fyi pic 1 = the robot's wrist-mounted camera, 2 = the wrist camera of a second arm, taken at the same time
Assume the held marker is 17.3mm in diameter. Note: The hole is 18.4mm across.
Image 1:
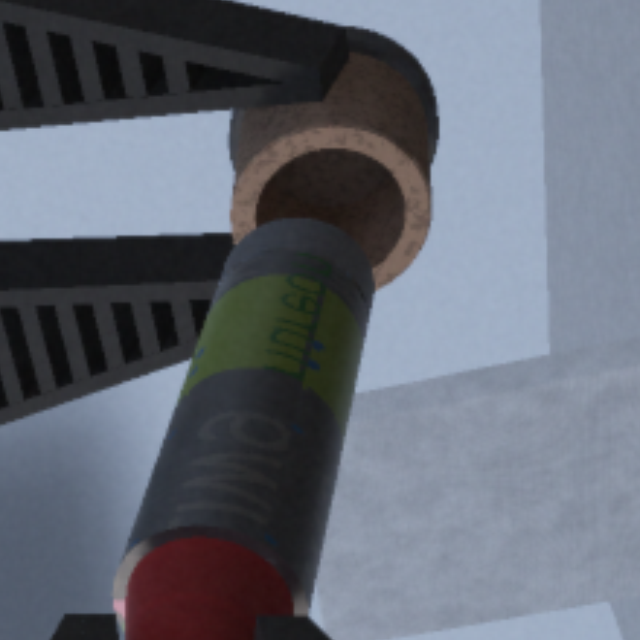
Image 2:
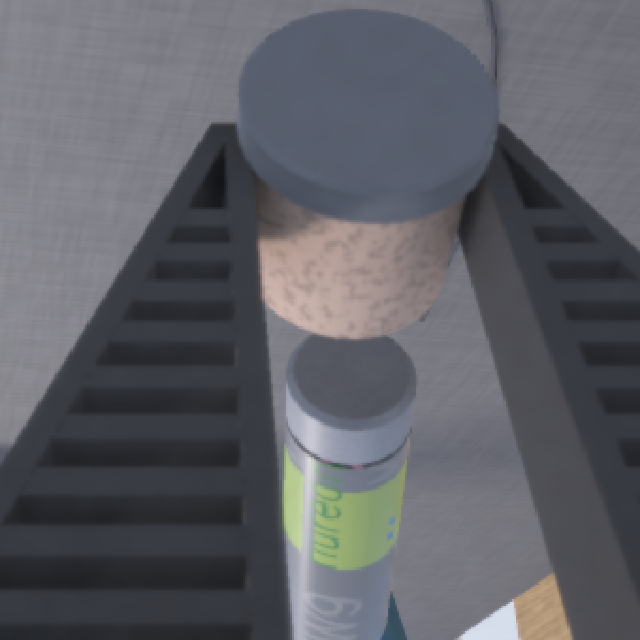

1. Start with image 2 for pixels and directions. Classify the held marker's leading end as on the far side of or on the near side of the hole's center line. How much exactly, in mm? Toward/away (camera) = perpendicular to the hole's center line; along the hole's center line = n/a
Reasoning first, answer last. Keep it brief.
Image 2: leading end at (351, 371), hole at (343, 256)
Image 1: leading end at (298, 283), hole at (329, 216)
Let g be the gap along the axis, d the offset away from image 2's camera, and s the offset to the right in image 2
s ≈ 3.3 mm
In image 2 it looks 14.9 mm out along the axis: 0.62 g - 0.79 d + 0.01 s = 14.9
In image 1 it looks -3.3 mm across the axis (right is positive): 0.93 d - 0.37 s = -3.3
Solving: g = 21.1 mm, d = -2.2 mm
Answer: 2.2 mm to the near side
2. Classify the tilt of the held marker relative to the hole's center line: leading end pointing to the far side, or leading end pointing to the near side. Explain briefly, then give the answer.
Leading end at (351, 371)
50 mm back along its center line: (337, 568)
If it were straight, that would be at (321, 541)
The difference has a component of 23.4 px to the near side
At about 5.93 px/mm, that's 23.4 / 5.93 = 3.9 mm
Its back end leans asin(3.9 / 50) = 4° that way, so its leading end points to the far side
Answer: far side
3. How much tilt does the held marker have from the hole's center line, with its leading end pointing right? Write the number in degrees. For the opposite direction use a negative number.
-4
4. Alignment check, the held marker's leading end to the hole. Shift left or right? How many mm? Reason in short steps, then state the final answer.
Leading end at (351, 371), hole at (343, 256)
Gap along the axis ≈ 21.2 mm
Pushed straight in, it lands at (368, 275)
Its miss has a component of 27.6 px right
Scale that way ≈ 8.36 px/mm
Offset = 27.6 / 8.36 = 3.3 mm
Answer: 3.3 mm left
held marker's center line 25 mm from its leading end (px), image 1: (268, 392)
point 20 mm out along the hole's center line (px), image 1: (327, 295)
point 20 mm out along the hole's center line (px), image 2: (329, 347)
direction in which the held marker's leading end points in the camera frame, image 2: [-0.04, -0.75, -0.66]
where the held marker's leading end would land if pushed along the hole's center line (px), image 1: (303, 200)
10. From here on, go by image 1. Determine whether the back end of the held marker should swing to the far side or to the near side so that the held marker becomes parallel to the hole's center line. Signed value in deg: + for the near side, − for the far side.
-2
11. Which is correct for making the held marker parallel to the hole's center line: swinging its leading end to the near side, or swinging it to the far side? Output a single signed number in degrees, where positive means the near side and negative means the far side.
2
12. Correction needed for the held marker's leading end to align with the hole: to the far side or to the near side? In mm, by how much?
2.2 mm to the far side
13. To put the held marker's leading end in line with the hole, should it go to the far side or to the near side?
far side
